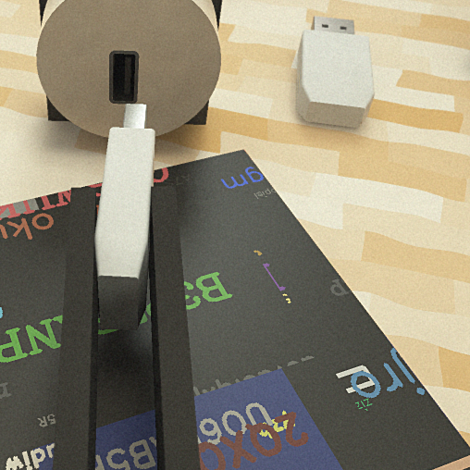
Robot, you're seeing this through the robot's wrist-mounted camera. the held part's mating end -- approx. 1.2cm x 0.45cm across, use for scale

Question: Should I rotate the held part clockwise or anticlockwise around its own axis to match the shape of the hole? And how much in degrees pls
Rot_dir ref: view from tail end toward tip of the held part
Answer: clockwise, 1°

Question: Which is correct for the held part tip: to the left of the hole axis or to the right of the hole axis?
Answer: right

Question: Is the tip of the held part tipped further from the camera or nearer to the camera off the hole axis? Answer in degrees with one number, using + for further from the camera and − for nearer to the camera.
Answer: 0

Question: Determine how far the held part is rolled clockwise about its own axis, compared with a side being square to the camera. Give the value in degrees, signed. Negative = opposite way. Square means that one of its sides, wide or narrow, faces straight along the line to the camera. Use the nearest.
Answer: -4

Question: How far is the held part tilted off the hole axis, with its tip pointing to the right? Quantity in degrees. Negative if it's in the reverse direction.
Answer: 3

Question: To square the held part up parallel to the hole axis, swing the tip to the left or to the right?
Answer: left
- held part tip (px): (136, 127)
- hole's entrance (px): (123, 78)
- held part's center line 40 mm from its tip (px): (121, 272)
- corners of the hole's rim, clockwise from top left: (112, 53), (135, 54), (133, 101), (112, 100)
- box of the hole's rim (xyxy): [112, 53, 135, 101]
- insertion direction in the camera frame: [0.03, -0.73, 0.68]
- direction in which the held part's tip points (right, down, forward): [0.08, -0.73, 0.68]
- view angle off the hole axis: 34°
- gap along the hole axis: 17.7 mm
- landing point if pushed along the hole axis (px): (136, 79)
